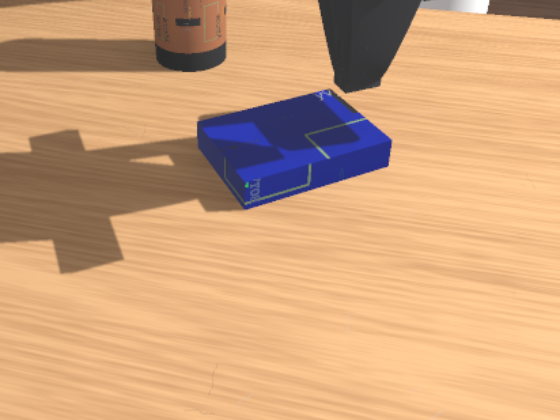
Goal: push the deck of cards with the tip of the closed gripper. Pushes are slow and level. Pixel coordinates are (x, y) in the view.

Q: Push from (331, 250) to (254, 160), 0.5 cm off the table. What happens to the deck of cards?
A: It slides, and turns clockwise by about 30° (seen from above).
